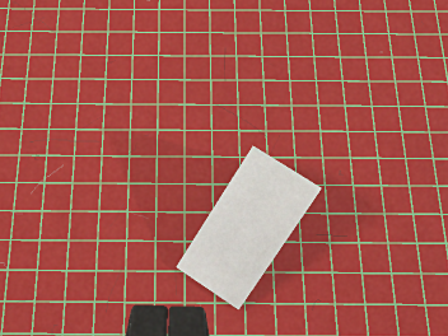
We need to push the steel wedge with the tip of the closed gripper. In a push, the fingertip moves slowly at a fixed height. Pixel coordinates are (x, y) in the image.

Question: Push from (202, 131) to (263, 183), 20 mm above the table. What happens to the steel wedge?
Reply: It slides, and turns clockwise by about 30° (seen from above).
